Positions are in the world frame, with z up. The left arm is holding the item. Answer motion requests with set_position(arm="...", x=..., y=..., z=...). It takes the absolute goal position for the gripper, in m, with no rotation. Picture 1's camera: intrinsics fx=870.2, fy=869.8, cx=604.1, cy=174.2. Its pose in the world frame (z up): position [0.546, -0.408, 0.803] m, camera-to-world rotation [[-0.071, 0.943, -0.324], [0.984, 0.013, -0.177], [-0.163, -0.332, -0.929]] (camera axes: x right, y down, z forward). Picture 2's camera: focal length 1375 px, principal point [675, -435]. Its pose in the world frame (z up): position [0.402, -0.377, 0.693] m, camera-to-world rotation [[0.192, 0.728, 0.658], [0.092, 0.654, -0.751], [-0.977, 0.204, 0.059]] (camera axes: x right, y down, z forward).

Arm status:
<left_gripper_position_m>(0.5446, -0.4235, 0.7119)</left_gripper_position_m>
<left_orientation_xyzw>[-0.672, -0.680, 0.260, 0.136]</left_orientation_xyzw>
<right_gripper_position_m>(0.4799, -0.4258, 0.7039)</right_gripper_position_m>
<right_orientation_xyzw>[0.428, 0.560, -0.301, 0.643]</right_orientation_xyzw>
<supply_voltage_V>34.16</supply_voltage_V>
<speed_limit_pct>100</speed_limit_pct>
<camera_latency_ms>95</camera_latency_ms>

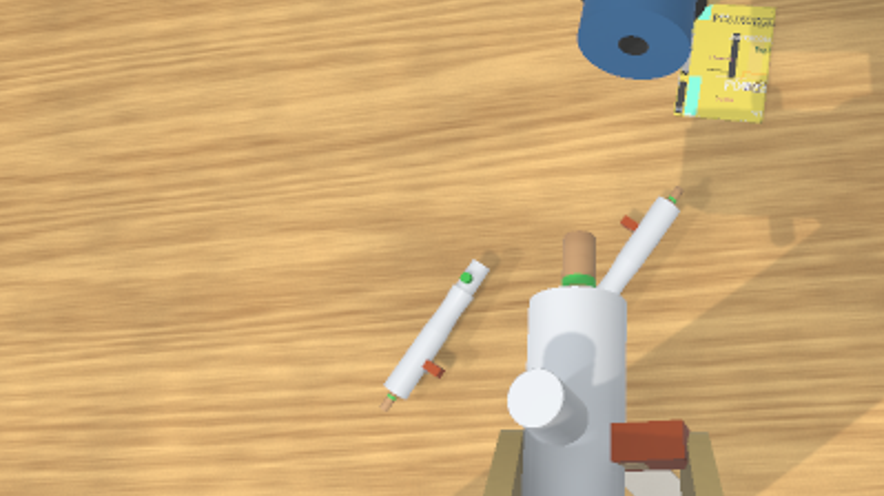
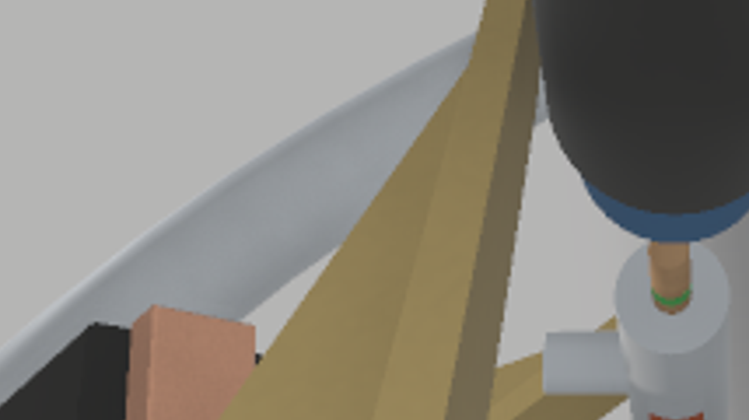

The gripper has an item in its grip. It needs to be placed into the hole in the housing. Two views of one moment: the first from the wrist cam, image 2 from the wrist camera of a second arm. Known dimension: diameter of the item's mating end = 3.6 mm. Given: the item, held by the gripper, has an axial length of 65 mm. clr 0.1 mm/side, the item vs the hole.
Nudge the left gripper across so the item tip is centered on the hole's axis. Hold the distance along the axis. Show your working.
Now at (0.5446, -0.4235, 0.7119)
Move by (0.0002, 0.0024, -0.0003)
x: 0.5446 + 0.0002 = 0.5448
y: -0.4235 + 0.0024 = -0.4211
z: 0.7119 - 0.0003 = 0.7116
Final answer: set_position(arm="left", x=0.5448, y=-0.4211, z=0.7116)
